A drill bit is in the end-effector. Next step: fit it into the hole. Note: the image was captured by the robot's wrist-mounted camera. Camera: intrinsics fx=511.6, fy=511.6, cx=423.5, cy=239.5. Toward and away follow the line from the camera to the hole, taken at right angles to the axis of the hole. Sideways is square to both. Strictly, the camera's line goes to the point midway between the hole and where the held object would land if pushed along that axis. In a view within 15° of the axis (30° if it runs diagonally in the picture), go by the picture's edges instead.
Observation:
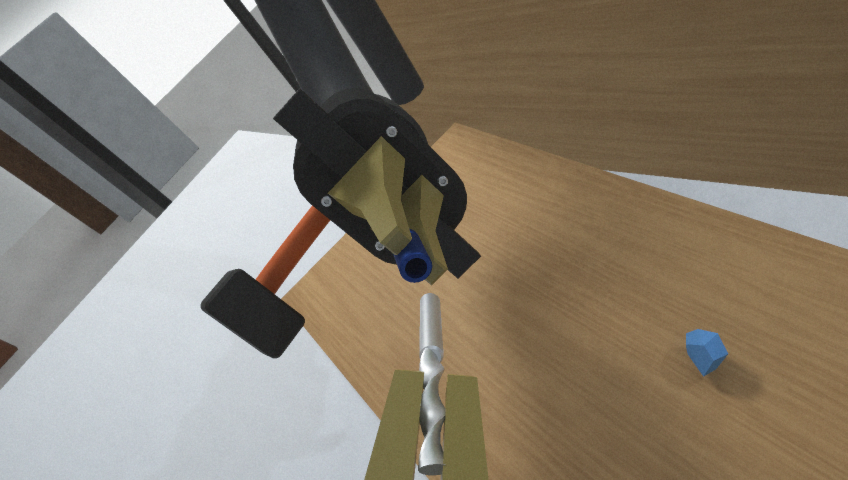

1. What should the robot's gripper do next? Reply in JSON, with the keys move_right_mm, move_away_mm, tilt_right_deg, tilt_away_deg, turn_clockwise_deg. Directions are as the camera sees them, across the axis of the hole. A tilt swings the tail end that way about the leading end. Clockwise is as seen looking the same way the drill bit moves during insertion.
{"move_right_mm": 0.1, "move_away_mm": -7.6, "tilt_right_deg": 10, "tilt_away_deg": 5, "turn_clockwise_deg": 0}
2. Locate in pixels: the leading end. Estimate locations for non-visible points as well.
(430, 301)
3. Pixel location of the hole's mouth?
(416, 268)
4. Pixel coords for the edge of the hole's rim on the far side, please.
(420, 277)
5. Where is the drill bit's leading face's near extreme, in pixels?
(427, 294)
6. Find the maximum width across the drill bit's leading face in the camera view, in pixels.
16
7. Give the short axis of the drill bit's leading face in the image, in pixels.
14
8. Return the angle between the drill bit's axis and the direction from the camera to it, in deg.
28
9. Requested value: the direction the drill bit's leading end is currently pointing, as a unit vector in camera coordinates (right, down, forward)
[0.00, -0.37, 0.93]
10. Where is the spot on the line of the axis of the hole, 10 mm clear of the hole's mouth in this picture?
(422, 282)
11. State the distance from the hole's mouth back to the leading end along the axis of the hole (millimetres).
9.4
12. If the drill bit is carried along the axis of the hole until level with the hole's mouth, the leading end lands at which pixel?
(424, 287)
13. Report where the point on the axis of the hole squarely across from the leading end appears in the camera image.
(421, 281)
